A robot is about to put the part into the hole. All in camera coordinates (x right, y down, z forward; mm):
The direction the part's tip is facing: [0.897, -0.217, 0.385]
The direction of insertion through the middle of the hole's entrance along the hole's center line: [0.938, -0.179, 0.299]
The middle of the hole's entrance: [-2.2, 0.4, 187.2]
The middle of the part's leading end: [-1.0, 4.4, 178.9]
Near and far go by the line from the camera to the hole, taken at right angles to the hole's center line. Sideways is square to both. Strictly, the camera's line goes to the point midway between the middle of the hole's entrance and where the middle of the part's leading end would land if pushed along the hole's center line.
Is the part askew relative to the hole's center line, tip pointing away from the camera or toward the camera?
Away

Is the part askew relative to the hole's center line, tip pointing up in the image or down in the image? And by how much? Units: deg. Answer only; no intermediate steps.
Up, 3°

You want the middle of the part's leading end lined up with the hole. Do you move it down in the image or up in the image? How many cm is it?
Up, 0.42 cm

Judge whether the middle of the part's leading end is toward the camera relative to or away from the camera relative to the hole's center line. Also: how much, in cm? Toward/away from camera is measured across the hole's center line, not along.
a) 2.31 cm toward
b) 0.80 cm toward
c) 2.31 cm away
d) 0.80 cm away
b
